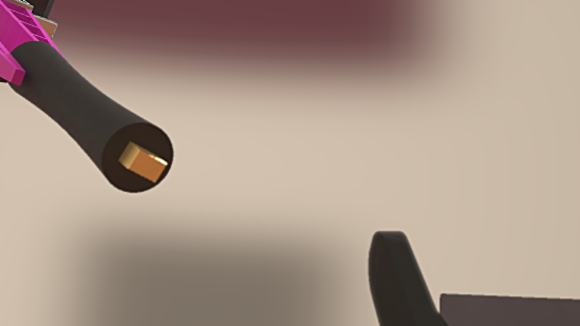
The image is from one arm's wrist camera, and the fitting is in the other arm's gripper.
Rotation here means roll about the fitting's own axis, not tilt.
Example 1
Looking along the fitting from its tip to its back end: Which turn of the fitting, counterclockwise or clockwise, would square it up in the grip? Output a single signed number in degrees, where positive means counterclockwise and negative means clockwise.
9
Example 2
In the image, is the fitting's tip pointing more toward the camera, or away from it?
Toward
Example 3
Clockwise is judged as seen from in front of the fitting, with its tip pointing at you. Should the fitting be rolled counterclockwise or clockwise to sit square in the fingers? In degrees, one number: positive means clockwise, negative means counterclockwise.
-9
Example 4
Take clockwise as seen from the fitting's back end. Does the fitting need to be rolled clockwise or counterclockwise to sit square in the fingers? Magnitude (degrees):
Clockwise, 9 degrees
